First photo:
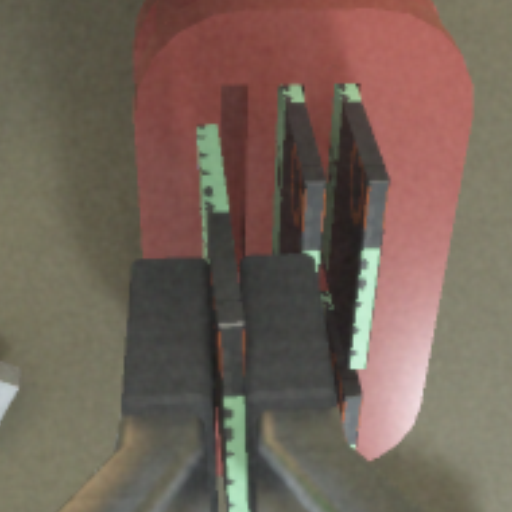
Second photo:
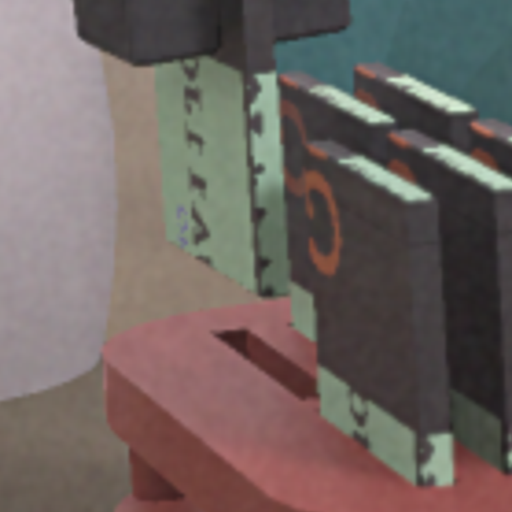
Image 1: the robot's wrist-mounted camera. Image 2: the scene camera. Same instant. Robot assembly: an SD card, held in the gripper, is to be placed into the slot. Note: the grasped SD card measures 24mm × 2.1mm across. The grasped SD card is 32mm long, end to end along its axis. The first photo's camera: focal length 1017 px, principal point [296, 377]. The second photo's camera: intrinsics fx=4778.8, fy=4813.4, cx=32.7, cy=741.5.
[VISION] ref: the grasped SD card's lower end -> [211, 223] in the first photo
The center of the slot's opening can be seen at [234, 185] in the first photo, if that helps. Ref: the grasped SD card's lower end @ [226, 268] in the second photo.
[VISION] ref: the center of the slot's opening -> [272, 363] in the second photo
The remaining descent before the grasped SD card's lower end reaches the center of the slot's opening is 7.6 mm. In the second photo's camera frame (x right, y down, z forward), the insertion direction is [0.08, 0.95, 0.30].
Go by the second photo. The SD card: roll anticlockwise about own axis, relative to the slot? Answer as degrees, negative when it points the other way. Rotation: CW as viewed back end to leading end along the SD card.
2
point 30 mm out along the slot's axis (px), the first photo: [259, 357]
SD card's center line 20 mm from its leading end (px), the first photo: [225, 342]
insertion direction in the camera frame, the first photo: [-0.12, -0.67, 0.73]
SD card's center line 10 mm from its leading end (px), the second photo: [217, 133]
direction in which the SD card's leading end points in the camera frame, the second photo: [0.08, 0.95, 0.30]
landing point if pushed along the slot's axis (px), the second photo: [233, 368]
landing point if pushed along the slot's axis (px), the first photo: [207, 186]
